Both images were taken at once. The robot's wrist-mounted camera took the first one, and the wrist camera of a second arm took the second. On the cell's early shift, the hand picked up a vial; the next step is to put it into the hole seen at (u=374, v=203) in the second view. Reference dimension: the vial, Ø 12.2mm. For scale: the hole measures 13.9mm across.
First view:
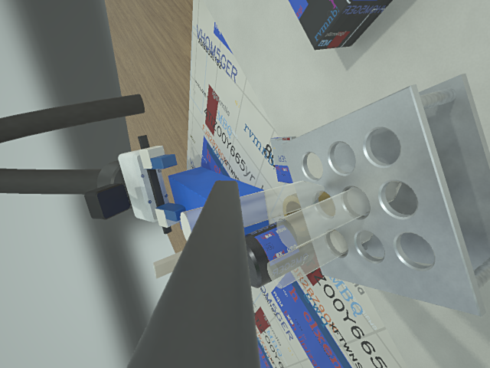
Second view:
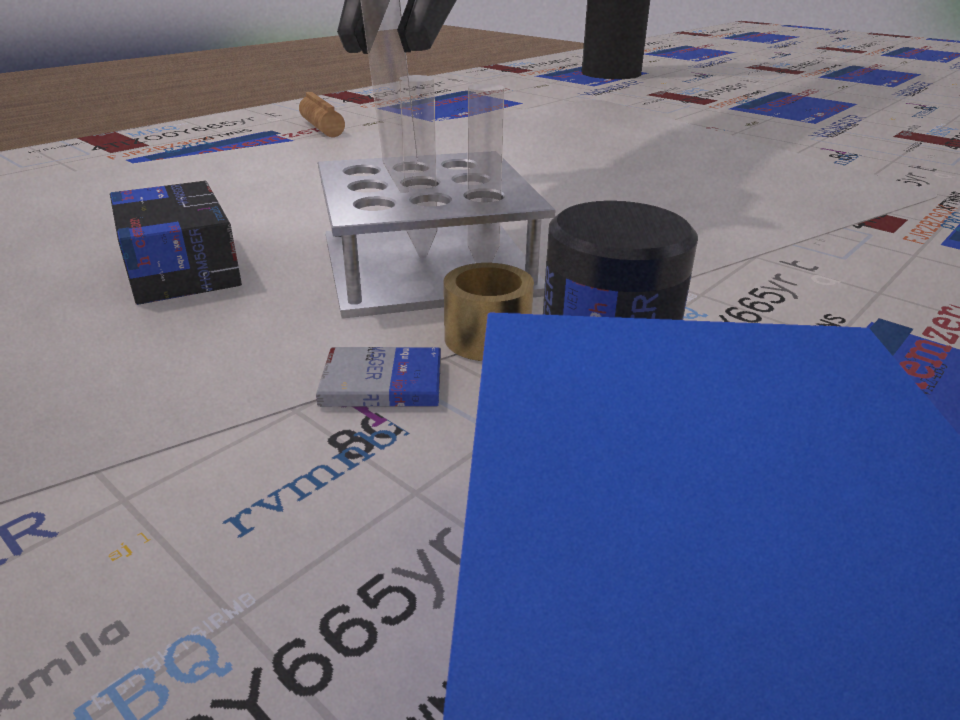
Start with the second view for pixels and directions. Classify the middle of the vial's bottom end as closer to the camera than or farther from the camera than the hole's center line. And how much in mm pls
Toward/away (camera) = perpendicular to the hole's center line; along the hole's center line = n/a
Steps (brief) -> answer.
The second view: tip at (404, 191), hole at (374, 203)
The first view: tip at (322, 188), hole at (311, 166)
Let g be the gap along the axis, d the offset away from the second view's camera, and s the offset to the right in the second view
s ≈ 10.5 mm
In the second view it looks 3.6 mm out along the axis: 0.94 g + 0.33 d - 0.01 s = 3.6
In the first view it looks -1.4 mm out along the axis: 0.77 g - 0.63 d + 0.11 s = -1.4
Solving: g = 1.8 mm, d = 6.2 mm
=> 6.2 mm farther
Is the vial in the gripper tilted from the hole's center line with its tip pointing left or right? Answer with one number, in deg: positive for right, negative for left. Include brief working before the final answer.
Tip at (404, 191)
50 mm back along its center line: (385, 39)
If it were straight, that would be at (397, 38)
The difference has a component of 11.9 px left
At about 3.16 px/mm, that's 11.9 / 3.16 = 3.8 mm
Its tail end leans asin(3.8 / 50) = 4° that way, so its tip points right
=> +4
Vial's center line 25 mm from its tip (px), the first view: (279, 201)
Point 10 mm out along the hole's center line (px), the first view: (295, 172)
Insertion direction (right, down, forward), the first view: [0.86, -0.28, 0.43]
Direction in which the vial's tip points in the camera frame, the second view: [0.06, 0.85, 0.52]
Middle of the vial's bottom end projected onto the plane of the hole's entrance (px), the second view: (404, 196)
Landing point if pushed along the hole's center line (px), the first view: (325, 187)
